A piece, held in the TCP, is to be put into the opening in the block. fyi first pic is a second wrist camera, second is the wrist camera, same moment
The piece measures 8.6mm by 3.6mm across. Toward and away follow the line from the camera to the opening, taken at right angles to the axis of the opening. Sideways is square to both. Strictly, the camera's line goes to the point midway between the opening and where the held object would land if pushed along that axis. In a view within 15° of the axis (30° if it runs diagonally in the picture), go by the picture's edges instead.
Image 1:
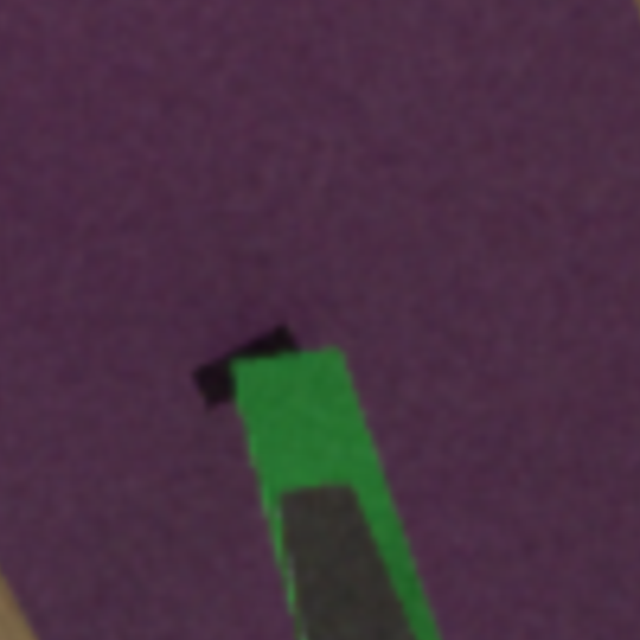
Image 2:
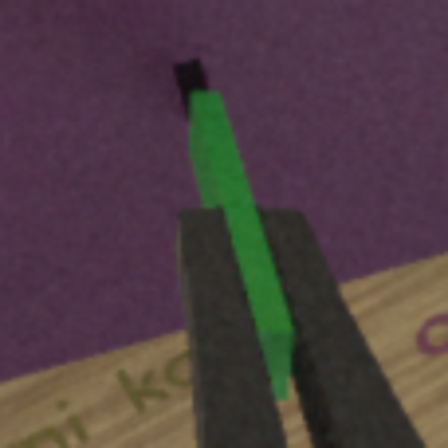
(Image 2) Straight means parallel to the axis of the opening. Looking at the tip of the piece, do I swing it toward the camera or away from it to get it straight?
Toward
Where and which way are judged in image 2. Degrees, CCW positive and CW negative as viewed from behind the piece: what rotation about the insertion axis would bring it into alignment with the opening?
17°
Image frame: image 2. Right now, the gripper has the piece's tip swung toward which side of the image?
Right
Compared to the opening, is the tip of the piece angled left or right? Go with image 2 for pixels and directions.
Right.
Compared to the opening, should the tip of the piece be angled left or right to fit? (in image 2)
Left.
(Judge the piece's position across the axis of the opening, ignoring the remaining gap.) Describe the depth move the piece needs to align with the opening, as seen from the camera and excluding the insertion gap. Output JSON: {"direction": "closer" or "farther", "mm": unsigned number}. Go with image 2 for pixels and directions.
{"direction": "closer", "mm": 2.4}
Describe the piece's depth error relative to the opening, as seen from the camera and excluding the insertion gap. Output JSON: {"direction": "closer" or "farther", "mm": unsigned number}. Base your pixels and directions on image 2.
{"direction": "farther", "mm": 2.4}
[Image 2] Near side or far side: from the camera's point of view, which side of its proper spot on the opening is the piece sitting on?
Far side
